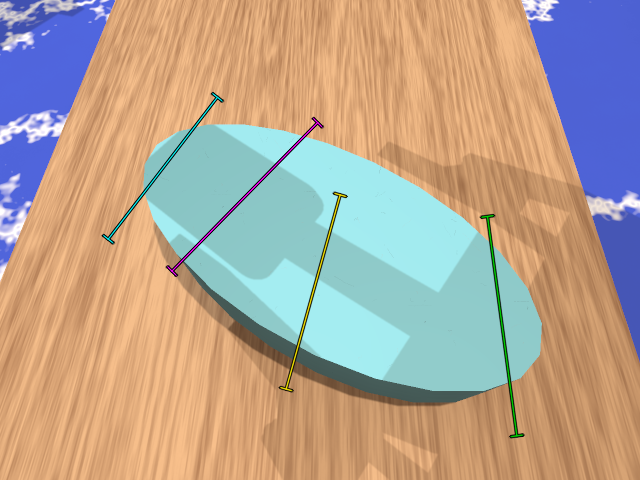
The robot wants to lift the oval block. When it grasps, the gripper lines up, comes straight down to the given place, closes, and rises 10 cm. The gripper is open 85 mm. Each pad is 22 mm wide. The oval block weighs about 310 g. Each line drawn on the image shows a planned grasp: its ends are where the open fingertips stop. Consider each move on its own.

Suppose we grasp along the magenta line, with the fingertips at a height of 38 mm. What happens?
The fingers miss it, and close on air.

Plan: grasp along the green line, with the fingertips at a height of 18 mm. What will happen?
It slips out as the fingers close.

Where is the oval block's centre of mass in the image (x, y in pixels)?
(322, 253)
